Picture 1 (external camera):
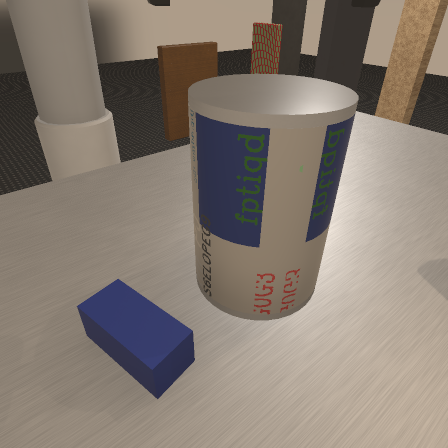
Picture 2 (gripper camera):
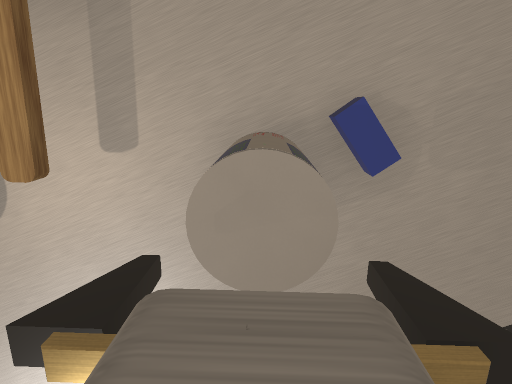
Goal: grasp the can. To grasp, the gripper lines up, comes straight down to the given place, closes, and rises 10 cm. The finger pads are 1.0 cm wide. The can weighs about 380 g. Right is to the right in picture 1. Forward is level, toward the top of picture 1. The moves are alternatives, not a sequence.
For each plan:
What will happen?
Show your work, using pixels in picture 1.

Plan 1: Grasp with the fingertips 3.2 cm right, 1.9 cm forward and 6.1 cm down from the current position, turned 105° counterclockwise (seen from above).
Open fingertips: (268, 116) and (374, 163)
Their height above the table: 8.0 cm
Way in: clear.
The fingers overlap it by 3.0 cm from their tips.
They meet a corner or a slope.
That's too steep for friction to hold.
Answer: It slips out as the fingers close.

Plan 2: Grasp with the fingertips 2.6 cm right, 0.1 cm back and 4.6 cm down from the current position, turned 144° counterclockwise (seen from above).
Open fingertips: (233, 111) and (406, 132)
Their height above the table: 9.5 cm
Way in: a finger hits the can at (221, 81).
Answer: A finger hits the can on the way in.

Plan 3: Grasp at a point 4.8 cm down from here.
Open fingertips: (176, 130) and (335, 117)
Their height above the table: 9.3 cm
Way in: clear.
The fingers overlap it by 1.7 cm from their tips.
Width at the pads: 7.3 cm
Once gripped, the pads press on it about 5° from head-on.
Weight: about 380 g
Center of mass: (261, 197), 0.6 cm horizontally from the middle of where it's gripped
The pads can hold that.
Answer: It's held firmly, and lifts cleanly.

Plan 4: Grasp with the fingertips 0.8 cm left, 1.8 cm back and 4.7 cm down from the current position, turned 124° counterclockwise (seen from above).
Open fingertips: (182, 114) and (334, 158)
Their height above the table: 9.4 cm
Way in: clear.
The fingers overlap it by 1.6 cm from their tips.
Width at the pads: 7.0 cm
Once gripped, the pads press on it about 20° from head-on.
Weight: about 380 g
Center of mass: (261, 197), 1.6 cm horizontally from the middle of where it's gripped
The pads can hold that.
Answer: It's held firmly, and lifts cleanly.

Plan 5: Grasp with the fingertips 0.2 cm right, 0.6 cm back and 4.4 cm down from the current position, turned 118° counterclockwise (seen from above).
Open fingertips: (208, 101) and (346, 142)
Their height above the table: 9.7 cm
Way in: clear.
The fingers overlap it by 1.3 cm from their tips.
Width at the pads: 7.3 cm
Once gripped, the pads press on it head-on.
Weight: about 380 g
Center of mass: (261, 197), 0.1 cm horizontally from the middle of where it's gripped
The pads can hold that.
Answer: It's held firmly, and lifts cleanly.
